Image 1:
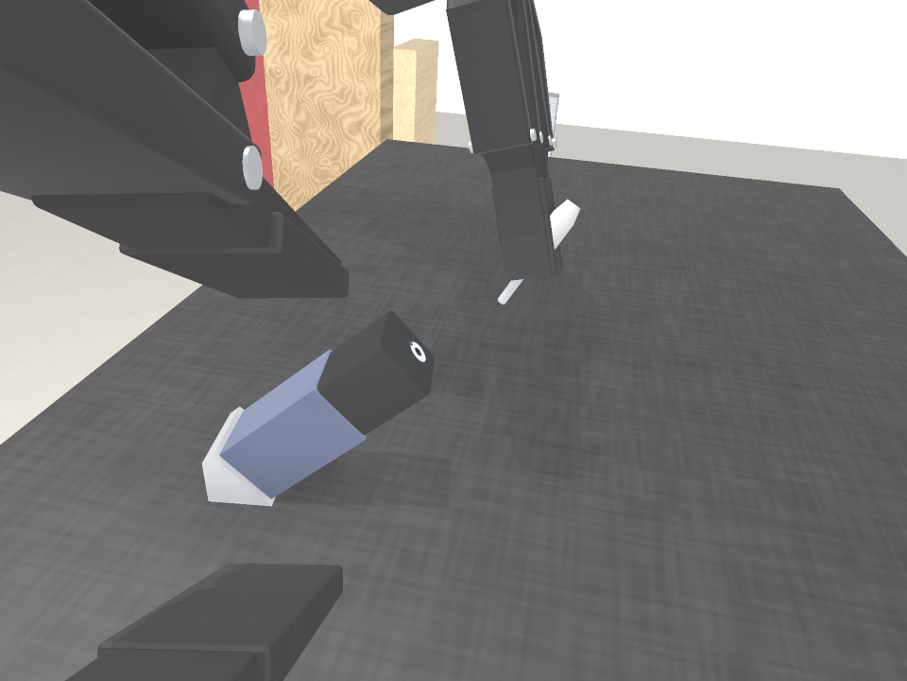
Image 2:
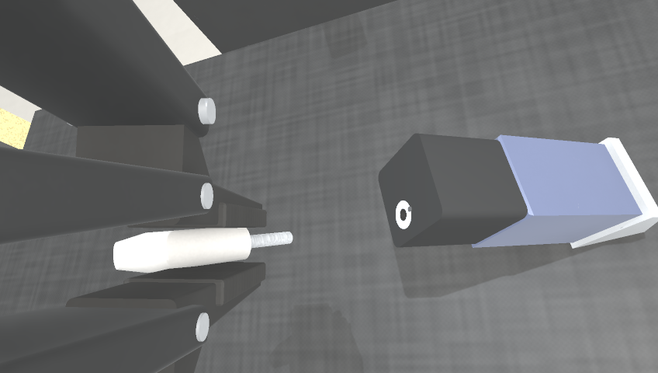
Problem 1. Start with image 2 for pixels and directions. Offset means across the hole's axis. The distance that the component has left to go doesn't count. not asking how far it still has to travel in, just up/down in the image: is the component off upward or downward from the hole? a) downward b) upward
a

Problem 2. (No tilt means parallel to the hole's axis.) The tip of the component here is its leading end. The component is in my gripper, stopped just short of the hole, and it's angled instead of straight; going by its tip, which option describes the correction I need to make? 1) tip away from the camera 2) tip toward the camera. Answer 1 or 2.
2

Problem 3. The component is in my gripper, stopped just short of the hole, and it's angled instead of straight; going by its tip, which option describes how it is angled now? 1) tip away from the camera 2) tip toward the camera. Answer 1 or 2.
1

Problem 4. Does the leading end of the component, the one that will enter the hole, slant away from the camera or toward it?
away

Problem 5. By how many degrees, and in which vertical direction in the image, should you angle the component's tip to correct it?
3° down

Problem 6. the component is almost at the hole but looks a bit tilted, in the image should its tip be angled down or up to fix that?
its tip should be angled down.

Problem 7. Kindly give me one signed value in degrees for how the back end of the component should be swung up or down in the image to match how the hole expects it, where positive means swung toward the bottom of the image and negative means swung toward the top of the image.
-3°

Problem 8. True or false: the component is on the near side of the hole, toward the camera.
False
